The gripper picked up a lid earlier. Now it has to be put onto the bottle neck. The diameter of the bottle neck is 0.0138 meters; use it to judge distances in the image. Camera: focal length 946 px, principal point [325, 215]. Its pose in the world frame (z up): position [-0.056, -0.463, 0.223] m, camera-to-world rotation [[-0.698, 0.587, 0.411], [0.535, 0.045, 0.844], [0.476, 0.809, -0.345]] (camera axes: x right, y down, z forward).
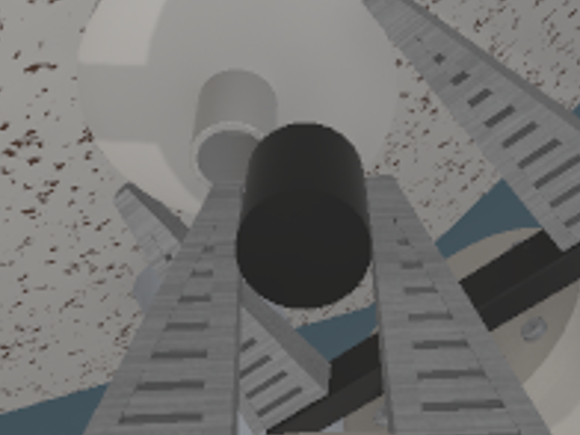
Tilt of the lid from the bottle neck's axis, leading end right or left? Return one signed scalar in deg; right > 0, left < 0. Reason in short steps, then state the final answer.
Leading end at [305, 176]
20 mm back along its center line: [303, 234]
If it were straight, that would be at [307, 255]
The difference has a component of 4.5 px left
At about 7.08 px/mm, that's 4.5 / 7.08 = 0.6 mm
Its tail end leans asin(0.6 / 20) = 2° that way, so its leading end points right
=> 2
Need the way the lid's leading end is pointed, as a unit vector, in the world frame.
[0.11, 0.73, -0.67]
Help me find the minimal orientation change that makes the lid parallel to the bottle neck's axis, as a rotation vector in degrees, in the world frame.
[-8, 5, 4]
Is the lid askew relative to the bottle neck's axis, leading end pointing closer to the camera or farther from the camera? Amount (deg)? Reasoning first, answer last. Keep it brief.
If it were straight, the lid would be seen about 34° from end-on
It's seen about 24° from end-on
Its tail end leans 34 - 24 = 10° closer to the camera, so its leading end points farther from the camera
=> Farther, 10 degrees
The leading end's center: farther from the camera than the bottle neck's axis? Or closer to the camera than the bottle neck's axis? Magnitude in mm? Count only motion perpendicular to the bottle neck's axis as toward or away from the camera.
Farther, 1.5 mm
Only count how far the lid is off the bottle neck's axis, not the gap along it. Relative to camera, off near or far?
Far
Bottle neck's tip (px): [232, 160]
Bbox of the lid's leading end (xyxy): [247, 122, 363, 228]
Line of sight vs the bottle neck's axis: 34 degrees
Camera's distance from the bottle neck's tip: 15.1 cm
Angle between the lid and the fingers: 16 degrees
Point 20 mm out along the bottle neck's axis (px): [225, 237]
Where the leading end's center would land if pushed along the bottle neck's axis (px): [305, 170]
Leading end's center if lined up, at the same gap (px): [232, 166]
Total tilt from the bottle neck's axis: 10 degrees
